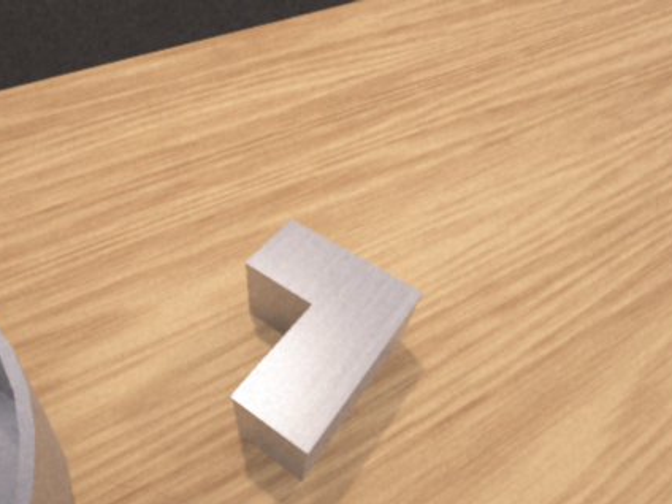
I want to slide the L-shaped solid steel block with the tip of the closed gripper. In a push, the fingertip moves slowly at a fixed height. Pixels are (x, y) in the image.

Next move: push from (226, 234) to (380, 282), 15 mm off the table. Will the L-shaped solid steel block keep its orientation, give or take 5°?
No
